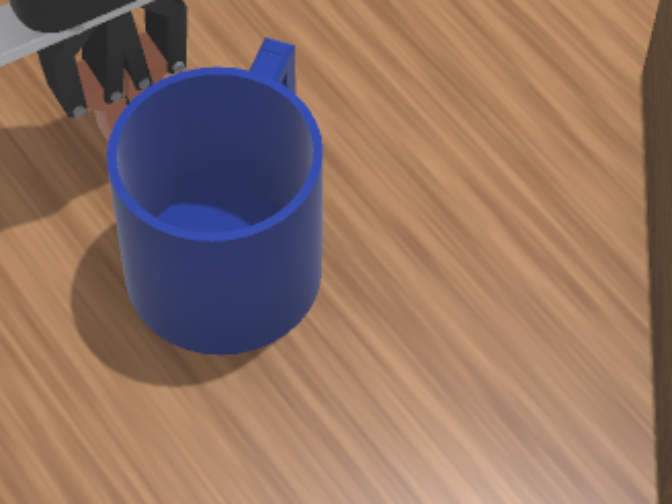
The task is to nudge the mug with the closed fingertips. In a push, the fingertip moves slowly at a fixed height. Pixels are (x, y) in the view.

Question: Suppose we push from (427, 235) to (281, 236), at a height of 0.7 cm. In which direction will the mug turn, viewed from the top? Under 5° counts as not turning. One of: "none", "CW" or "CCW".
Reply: none
